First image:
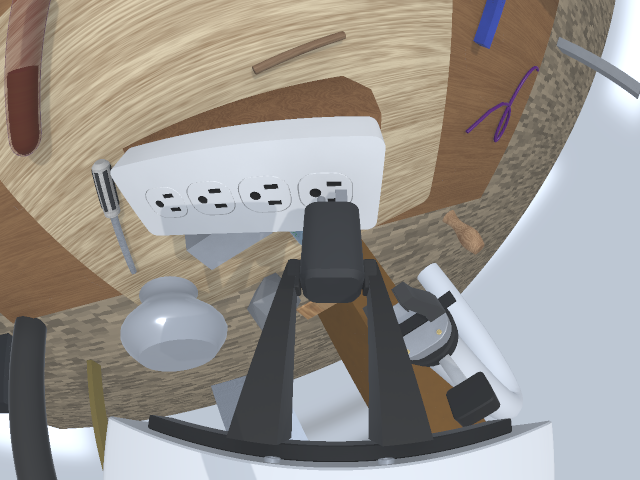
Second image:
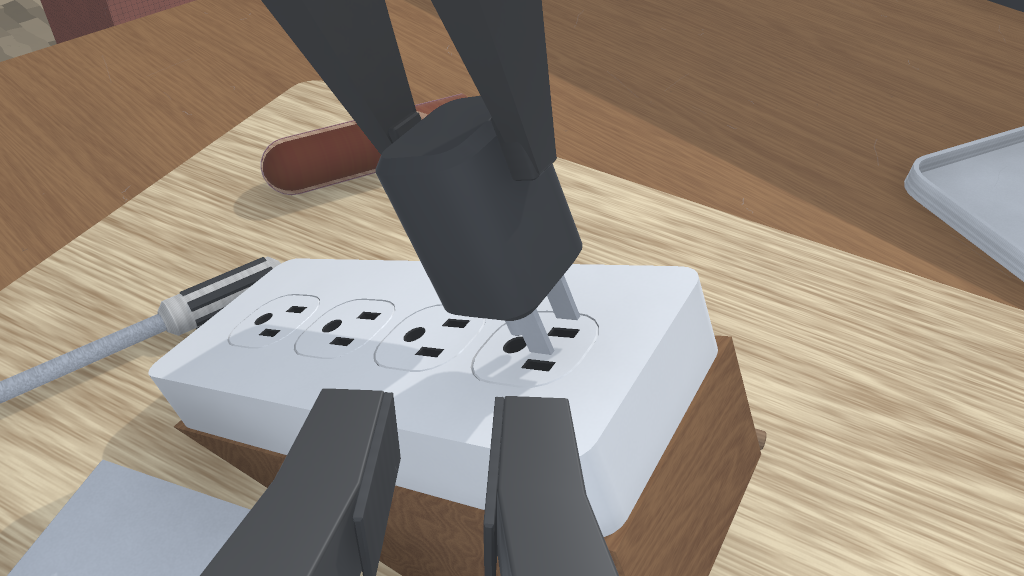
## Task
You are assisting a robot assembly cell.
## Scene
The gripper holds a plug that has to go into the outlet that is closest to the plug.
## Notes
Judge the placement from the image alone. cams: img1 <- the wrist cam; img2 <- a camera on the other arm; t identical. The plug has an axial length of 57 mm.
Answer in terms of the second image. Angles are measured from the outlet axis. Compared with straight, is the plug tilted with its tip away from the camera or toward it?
It's tilted with its tip away from the camera.
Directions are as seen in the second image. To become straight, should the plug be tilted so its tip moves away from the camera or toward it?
It should be tilted so its tip moves toward the camera.
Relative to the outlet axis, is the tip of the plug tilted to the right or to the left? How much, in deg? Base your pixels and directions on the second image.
1.5° right
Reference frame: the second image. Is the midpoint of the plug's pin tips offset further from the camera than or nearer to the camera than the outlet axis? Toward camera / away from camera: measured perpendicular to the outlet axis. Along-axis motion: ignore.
nearer
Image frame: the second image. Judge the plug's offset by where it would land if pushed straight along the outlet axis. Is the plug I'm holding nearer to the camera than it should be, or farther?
It's nearer than it should be.
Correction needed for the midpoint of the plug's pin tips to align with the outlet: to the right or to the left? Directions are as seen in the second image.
left
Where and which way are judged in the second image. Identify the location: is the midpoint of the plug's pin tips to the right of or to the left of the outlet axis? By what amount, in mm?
2 mm right
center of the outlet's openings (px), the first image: (325, 192)
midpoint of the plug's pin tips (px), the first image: (331, 198)
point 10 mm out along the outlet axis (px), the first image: (325, 204)
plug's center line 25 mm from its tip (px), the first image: (331, 233)
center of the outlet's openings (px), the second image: (534, 346)
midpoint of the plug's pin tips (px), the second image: (538, 333)
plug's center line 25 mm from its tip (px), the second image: (502, 249)
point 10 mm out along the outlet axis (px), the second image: (521, 314)
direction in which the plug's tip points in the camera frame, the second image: [0.35, 0.79, 0.49]
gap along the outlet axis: 5 mm
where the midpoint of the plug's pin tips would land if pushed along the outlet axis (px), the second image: (545, 348)
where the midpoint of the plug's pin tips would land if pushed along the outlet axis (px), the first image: (331, 192)
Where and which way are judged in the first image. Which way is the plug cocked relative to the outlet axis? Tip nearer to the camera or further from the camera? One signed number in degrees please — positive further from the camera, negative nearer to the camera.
-2.2
